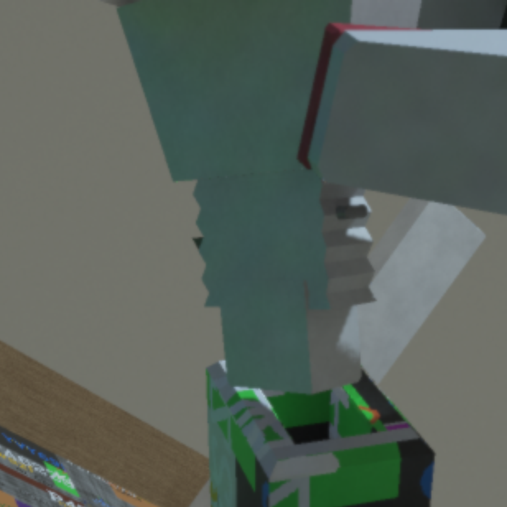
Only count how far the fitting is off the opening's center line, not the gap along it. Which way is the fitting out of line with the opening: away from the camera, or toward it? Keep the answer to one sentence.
It is out of line toward the camera.
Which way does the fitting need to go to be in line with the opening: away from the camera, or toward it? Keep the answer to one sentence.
It needs to go away from the camera.
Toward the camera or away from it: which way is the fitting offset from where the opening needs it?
Toward
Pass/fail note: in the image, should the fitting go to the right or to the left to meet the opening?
To the right
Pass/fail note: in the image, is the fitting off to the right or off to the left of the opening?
Off to the left
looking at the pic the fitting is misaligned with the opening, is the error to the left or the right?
to the left
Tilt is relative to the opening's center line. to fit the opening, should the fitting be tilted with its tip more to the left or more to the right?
left
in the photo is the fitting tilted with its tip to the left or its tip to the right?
right
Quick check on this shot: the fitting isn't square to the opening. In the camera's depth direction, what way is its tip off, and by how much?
Toward the camera, 17°
